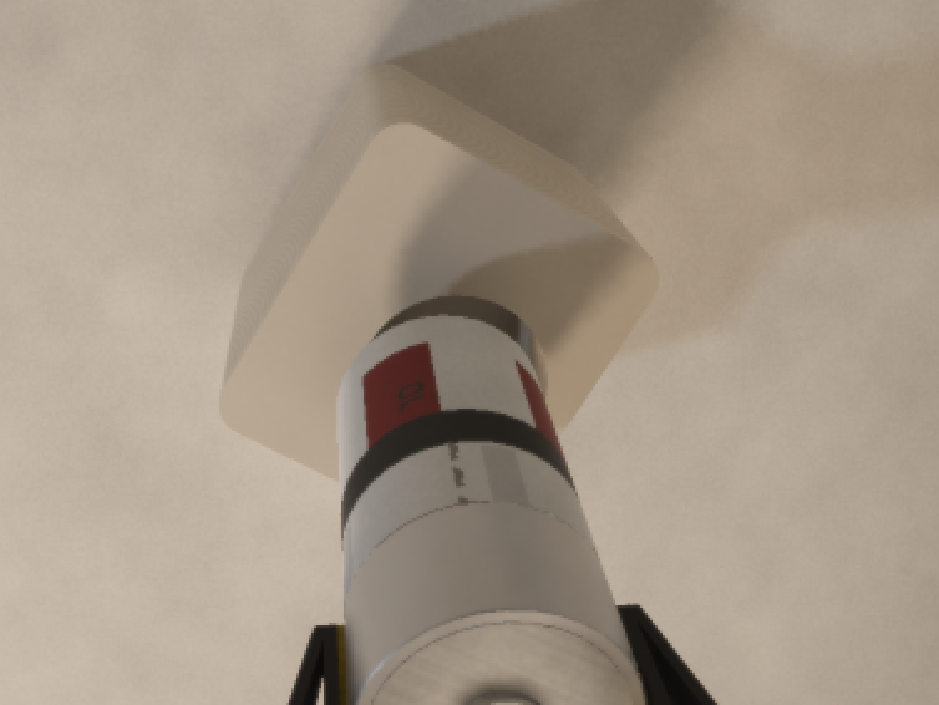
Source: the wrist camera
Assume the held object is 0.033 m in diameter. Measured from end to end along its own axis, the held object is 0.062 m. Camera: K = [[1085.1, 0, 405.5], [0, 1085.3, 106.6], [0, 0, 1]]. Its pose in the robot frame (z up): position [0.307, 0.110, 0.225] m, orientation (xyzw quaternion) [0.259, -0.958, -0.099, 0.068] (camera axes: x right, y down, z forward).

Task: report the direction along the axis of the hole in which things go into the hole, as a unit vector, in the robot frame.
[0.00, 0.00, -1.00]

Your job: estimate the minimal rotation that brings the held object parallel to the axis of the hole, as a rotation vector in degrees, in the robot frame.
[5, 3, 0]

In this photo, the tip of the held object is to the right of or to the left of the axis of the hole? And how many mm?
left, 3.0 mm

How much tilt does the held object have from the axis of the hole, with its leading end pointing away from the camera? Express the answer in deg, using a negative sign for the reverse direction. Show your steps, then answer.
Leading end at (438, 403)
50 mm back along its center line: (484, 650)
If it were straight, that would be at (484, 612)
The difference has a component of 38.0 px further from the camera
At about 7.24 px/mm, that's 38.0 / 7.24 = 5.2 mm
Its tail end leans asin(5.2 / 50) = 6° that way, so its leading end points nearer to the camera
So: -6

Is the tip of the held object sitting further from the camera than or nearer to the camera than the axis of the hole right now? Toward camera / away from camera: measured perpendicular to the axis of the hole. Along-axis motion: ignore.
nearer

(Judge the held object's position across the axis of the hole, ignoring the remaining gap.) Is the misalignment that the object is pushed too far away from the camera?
No

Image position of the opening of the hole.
(452, 385)

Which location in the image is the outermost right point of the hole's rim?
(545, 362)

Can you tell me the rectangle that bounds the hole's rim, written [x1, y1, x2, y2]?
[357, 296, 547, 471]

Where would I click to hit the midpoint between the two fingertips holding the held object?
(478, 629)

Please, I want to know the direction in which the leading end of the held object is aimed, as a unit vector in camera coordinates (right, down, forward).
[-0.08, -0.33, 0.94]

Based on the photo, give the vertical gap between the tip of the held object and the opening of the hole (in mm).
11.9 mm

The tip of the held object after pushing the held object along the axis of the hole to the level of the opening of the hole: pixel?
(431, 369)
